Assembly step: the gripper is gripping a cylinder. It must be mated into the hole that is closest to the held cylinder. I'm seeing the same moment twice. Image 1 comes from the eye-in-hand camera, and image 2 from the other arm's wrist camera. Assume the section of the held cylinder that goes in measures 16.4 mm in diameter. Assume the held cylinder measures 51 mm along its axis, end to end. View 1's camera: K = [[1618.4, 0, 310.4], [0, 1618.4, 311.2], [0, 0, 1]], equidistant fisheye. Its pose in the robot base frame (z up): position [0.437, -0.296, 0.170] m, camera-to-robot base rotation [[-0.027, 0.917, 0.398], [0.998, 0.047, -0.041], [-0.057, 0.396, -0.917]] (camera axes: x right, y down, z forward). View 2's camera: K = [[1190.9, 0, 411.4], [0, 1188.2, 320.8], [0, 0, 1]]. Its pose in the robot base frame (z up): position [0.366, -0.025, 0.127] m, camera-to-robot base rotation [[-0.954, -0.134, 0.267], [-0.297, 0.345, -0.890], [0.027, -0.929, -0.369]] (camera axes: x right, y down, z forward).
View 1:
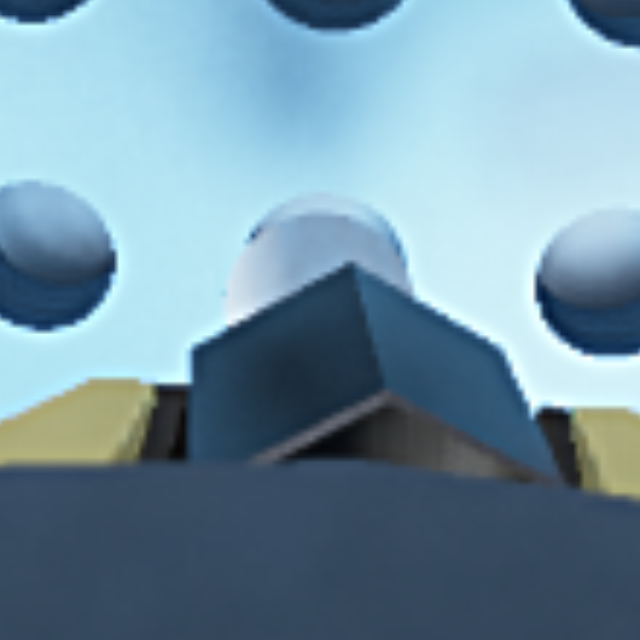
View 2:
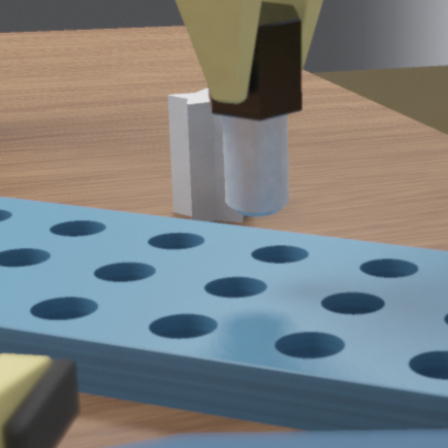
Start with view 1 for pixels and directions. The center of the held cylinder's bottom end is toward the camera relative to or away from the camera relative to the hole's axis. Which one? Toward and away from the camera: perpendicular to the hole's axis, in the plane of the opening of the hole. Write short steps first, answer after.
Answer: View 1: tip at (317, 294), hole at (324, 270)
View 2: tip at (257, 207), hole at (235, 287)
Let g be the gap along the axis, d the offset away from view 1's camera, and s the offset to the right in view 1
s ≈ -0.4 mm
In view 1 it looks 2.2 mm out along the axis: 0.38 g + 0.93 d = 2.2
In view 2 it looks 20.9 mm out along the axis: 0.94 g + 0.18 d - 0.29 s = 20.9
Solving: g = 23.5 mm, d = -7.2 mm
Answer: Toward

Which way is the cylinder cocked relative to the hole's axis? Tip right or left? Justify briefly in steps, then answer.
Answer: Tip at (317, 294)
30 mm back along its center line: (346, 438)
If it were straight, that would be at (295, 455)
The difference has a component of 48.5 px right
At about 13.96 px/mm, that's 48.5 / 13.96 = 3.5 mm
Its rear end leans asin(3.5 / 30) = 7° that way, so its tip points left
Answer: Left

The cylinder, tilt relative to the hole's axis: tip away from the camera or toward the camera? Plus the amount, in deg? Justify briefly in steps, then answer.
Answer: If it were straight, the cylinder would be seen about 23° from end-on
It's seen about 20° from end-on
Its rear end leans 23 - 20 = 3° toward the camera, so its tip points away from the camera
Answer: Away, 3°
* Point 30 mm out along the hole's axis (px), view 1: (307, 399)
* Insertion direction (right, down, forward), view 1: [0.06, -0.40, 0.92]
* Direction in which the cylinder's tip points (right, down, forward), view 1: [-0.07, -0.35, 0.93]
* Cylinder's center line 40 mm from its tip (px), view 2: (253, 58)
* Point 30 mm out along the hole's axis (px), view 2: (232, 179)
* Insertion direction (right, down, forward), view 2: [-0.03, 0.93, 0.37]
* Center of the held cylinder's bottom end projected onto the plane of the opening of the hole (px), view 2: (259, 290)
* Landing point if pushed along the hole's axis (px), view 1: (329, 205)

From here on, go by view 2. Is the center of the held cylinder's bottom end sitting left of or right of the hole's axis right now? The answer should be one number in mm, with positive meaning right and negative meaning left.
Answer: +6.3

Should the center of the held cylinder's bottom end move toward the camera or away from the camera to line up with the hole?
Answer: Away

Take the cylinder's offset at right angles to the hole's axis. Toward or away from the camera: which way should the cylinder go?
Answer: Away from the camera

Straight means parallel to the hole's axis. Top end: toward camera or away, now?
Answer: toward

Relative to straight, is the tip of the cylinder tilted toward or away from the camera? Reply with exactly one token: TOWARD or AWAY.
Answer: AWAY
